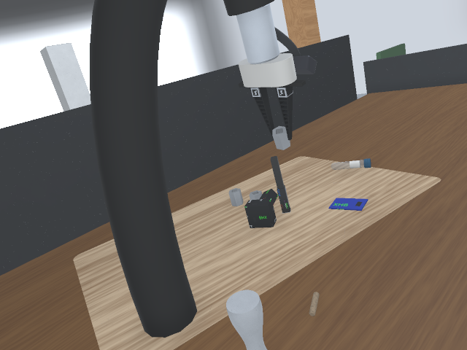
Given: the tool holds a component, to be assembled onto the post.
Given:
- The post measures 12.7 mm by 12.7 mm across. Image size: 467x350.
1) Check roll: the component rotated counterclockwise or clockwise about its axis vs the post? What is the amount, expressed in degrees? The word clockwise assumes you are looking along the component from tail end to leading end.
Can't tell exactly from this view: probably between 9.0° clockwise and 23.0° counterclockwise. I'd look again from closer, or from another side.
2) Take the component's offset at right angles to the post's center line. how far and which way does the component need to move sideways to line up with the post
22.8 mm left
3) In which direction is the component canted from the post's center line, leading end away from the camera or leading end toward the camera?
Away
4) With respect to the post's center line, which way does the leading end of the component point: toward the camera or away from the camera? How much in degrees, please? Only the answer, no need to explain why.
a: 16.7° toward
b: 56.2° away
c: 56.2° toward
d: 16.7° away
d
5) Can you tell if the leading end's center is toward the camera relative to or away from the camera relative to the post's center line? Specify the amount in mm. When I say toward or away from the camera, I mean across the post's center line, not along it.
Can't tell exactly from this view: probably between 15.0 mm toward and 4.0 mm away. I'd look again from closer, or from another side.
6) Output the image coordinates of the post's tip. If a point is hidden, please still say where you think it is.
x=273, y=157
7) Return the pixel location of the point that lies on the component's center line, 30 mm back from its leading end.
x=279, y=132
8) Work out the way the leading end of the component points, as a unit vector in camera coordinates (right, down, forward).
[0.32, 0.67, 0.67]
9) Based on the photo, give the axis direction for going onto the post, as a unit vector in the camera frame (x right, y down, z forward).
[0.26, 0.85, 0.45]
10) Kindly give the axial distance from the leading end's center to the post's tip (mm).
20.3 mm
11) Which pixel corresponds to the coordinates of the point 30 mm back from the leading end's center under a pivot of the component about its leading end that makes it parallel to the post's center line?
x=280, y=130
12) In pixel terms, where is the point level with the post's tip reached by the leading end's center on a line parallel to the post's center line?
x=285, y=154
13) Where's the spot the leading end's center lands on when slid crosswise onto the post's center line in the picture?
x=271, y=147
